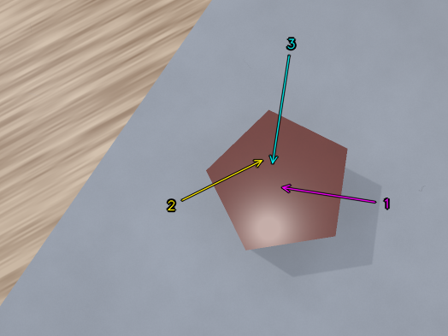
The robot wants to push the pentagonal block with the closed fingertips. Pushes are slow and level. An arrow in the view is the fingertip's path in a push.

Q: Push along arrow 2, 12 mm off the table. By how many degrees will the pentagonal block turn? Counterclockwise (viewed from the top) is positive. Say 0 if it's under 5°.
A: -26
